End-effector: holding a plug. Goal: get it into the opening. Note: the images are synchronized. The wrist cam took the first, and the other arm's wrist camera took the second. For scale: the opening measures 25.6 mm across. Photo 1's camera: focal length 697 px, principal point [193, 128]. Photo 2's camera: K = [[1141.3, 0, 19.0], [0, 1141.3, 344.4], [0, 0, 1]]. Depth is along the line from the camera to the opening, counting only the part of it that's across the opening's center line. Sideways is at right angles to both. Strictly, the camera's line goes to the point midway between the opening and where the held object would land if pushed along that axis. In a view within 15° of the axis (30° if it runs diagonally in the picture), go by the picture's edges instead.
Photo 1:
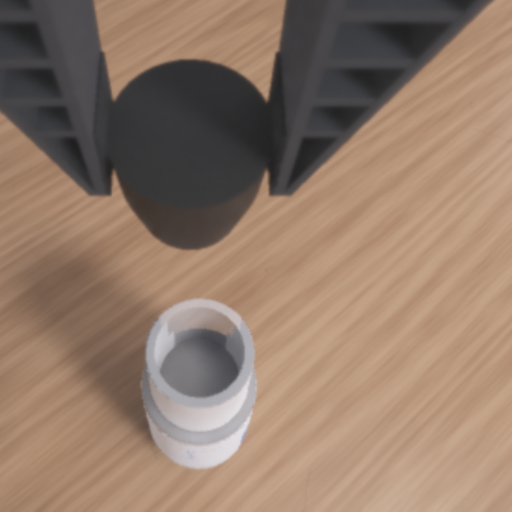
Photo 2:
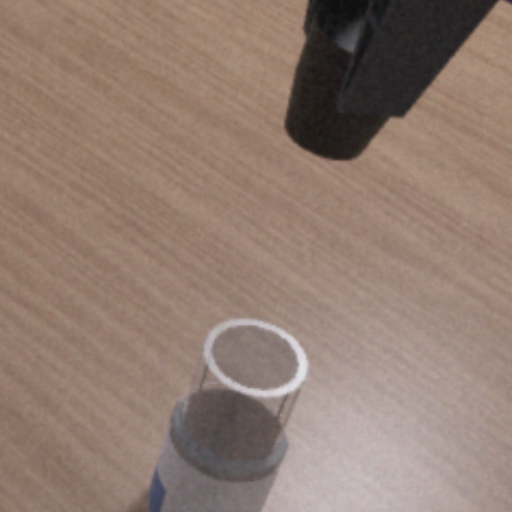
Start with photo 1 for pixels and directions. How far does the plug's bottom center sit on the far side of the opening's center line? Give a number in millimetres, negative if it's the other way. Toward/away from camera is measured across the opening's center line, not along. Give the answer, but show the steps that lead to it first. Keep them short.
Photo 1: bottom at [190, 200], opening at [199, 350]
Photo 2: bottom at [324, 134], opening at [255, 356]
Let g be the gap along the axis, d the offset away from photo 1's camera, and s the offset to the right in photo 1
s ≈ -2.4 mm
In photo 1 it looks 27.2 mm out along the axis: 0.29 g + 0.96 d + 0.02 s = 27.2
In photo 2 it looks 55.0 mm out along the axis: 0.71 g - 0.3 d + 0.64 s = 55.0
Solving: g = 81.3 mm, d = 3.8 mm
Final answer: 3.8
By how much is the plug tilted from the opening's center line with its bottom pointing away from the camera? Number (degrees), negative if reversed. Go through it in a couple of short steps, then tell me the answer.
If it were straight, the plug would be seen about 29° from end-on
It's seen about 23° from end-on
Its top leans 29 - 23 = 6° toward the camera, so its bottom points away from the camera
Final answer: 6
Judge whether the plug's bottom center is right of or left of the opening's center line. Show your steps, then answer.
Bottom at [190, 200], opening at [199, 350]
Gap along the axis ≈ 81.2 mm
Pushed straight in, it lands at [191, 337]
Its miss has a component of 8.5 px left
Scale that way ≈ 3.51 px/mm
Offset = 8.5 / 3.51 = 2.4 mm
Final answer: left
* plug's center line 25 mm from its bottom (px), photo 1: [190, 139]
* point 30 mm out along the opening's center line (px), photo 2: [281, 282]
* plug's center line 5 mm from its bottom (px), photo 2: [332, 117]
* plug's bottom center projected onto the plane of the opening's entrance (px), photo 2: [244, 362]
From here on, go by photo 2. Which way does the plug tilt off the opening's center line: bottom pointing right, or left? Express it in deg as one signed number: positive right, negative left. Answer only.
-5
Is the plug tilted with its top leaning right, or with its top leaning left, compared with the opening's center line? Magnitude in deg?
right, 5 deg
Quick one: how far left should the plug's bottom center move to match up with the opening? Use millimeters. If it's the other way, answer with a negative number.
-2.2
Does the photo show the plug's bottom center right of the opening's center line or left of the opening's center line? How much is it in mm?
left, 2.2 mm
